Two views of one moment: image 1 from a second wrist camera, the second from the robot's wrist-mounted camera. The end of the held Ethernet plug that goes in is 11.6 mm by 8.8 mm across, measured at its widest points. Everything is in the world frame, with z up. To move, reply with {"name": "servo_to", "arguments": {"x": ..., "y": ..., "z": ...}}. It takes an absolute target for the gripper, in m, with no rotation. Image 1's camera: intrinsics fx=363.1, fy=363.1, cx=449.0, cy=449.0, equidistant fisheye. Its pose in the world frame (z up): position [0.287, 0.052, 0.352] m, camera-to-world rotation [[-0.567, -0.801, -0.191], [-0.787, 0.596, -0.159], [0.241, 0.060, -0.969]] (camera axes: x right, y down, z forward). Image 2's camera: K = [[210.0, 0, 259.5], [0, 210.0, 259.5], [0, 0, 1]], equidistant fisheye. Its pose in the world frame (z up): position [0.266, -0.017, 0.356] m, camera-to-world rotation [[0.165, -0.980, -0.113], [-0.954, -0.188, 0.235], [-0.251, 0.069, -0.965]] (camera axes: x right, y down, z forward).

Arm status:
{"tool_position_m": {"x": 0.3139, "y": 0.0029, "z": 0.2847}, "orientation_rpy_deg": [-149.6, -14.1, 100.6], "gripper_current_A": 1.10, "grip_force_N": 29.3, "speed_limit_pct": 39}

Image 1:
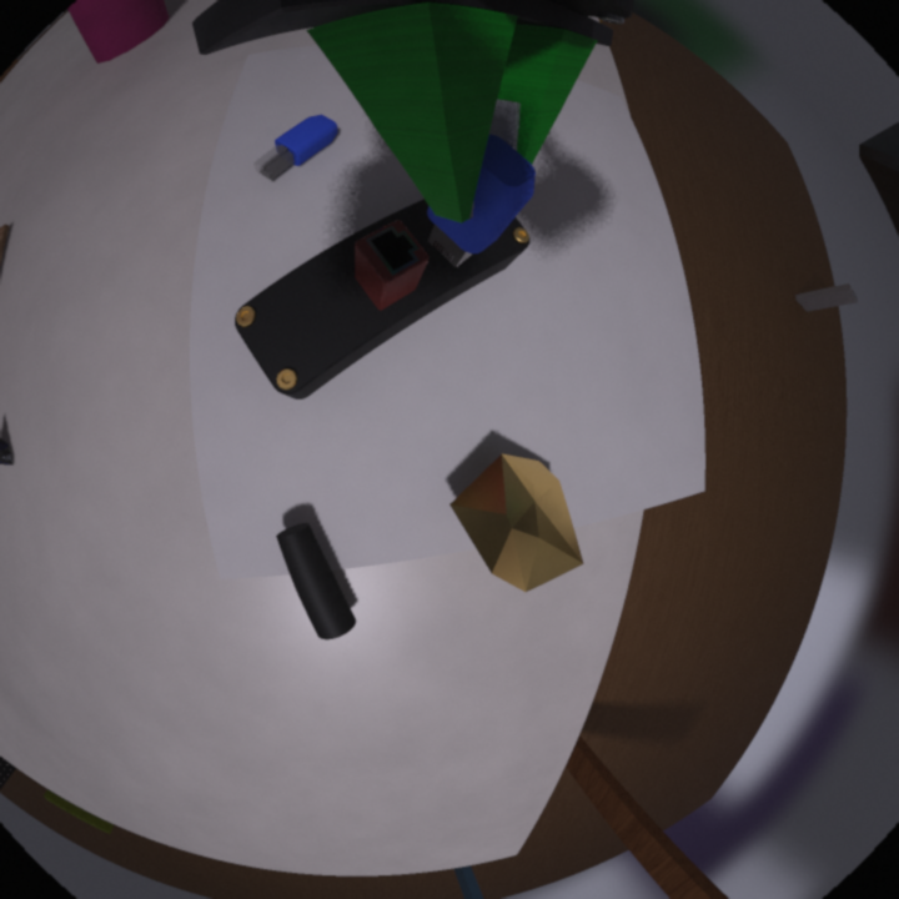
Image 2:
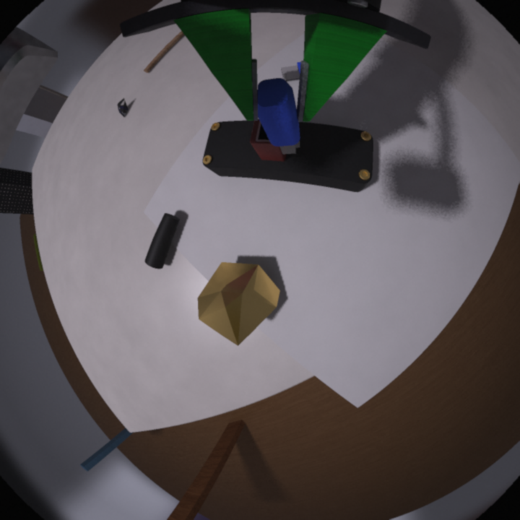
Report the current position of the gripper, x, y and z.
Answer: {"x": 0.3139, "y": 0.0029, "z": 0.2847}

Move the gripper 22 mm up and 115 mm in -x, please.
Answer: {"name": "servo_to", "arguments": {"x": 0.1989, "y": 0.0029, "z": 0.3067}}
